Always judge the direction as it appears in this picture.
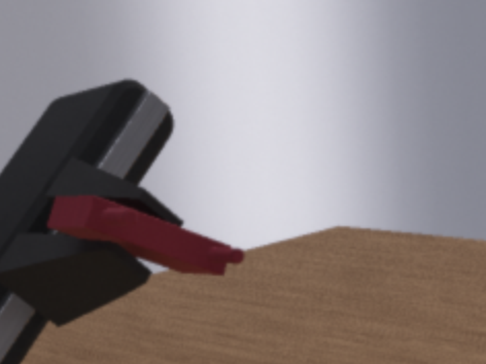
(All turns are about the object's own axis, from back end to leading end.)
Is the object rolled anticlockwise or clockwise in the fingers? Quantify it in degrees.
Anticlockwise, 19°
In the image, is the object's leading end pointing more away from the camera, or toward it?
Toward
